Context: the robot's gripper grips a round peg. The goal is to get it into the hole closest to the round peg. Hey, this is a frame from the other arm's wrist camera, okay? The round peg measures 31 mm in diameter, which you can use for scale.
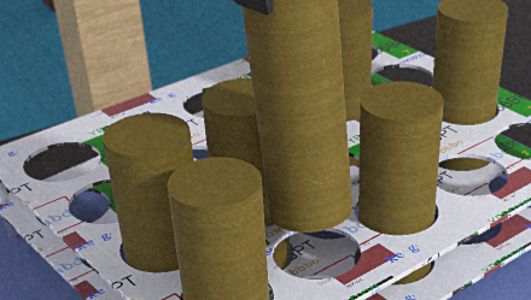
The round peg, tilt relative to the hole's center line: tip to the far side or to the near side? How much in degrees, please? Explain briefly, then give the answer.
If it were straight, the round peg would be seen about 56° from end-on
It's seen about 59° from end-on
Its upper end leans 59 - 56 = 3° to the far side, so its tip points to the near side
So: Near side, 3°
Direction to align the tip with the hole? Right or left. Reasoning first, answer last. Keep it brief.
Tip at [311, 210], hole at [316, 251]
Gap along the axis ≈ 18.5 mm
Pushed straight in, it lands at [312, 250]
Its miss has a component of 4.5 px left
Scale that way ≈ 2.6 px/mm
Offset = 4.5 / 2.6 = 1.7 mm
So: Right
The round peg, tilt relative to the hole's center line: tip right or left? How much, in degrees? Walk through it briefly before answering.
Tip at [311, 210]
50 mm back along its center line: [298, 84]
If it were straight, that would be at [308, 87]
The difference has a component of 9.9 px left
At about 2.95 px/mm, that's 9.9 / 2.95 = 3.4 mm
Its upper end leans asin(3.4 / 50) = 4° that way, so its tip points right
So: Right, 4°
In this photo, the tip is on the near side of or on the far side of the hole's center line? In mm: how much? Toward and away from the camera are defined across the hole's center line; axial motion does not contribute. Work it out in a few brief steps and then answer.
Tip at [311, 210], hole at [316, 251]
Gap along the axis ≈ 18.5 mm
Pushed straight in, it lands at [312, 250]
Its miss has a component of 2.0 px to the far side
Scale that way ≈ 1.55 px/mm
Offset = 2.0 / 1.55 = 1.3 mm
So: Far side, 1.3 mm
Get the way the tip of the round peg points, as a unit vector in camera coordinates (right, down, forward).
[0.09, 0.81, 0.58]
